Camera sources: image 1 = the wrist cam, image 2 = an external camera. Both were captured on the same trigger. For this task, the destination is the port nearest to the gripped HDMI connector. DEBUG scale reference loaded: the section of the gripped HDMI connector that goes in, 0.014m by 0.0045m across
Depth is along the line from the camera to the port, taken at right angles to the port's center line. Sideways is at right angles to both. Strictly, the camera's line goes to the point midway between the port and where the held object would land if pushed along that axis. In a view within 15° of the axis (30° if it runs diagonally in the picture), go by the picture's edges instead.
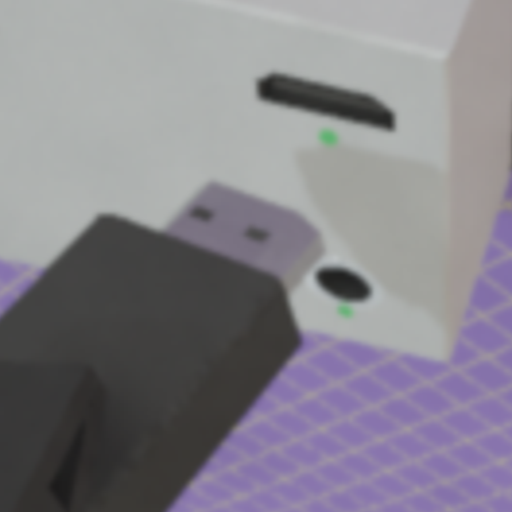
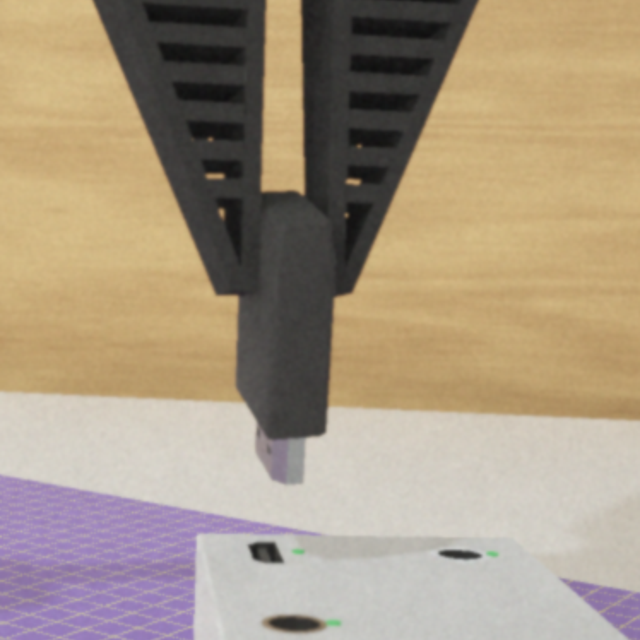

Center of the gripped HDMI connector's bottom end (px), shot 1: (261, 211)
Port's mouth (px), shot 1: (325, 100)
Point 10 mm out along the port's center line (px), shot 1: (293, 175)
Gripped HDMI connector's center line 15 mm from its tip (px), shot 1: (165, 320)
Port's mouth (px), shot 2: (265, 552)
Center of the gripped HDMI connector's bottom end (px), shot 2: (276, 465)
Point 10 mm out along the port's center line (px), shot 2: (267, 489)
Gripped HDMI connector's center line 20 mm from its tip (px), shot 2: (282, 344)
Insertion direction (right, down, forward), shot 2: [-0.03, 0.99, 0.12]
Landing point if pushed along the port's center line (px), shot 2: (273, 555)
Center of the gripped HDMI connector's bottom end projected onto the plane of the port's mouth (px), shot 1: (307, 103)

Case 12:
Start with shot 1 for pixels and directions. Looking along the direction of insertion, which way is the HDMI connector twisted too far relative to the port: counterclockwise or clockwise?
counterclockwise

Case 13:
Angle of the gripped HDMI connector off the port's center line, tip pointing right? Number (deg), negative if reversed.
15

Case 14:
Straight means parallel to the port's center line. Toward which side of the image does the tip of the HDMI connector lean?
Right

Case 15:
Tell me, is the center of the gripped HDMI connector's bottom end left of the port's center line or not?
Yes

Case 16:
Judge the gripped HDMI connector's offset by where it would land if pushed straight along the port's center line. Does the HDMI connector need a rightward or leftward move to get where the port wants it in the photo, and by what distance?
Rightward, 1.4 mm

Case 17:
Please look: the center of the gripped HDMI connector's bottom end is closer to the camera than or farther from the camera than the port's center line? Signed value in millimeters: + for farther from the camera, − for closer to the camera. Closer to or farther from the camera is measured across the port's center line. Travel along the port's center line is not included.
1.7

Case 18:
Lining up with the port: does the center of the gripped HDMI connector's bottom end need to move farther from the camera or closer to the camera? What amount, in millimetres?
1.7 mm closer

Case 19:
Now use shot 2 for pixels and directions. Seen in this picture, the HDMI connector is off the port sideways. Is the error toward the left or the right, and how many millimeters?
Toward the right, 1.3 mm

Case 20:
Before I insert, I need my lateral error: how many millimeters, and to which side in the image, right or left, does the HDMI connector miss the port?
1.3 mm, right
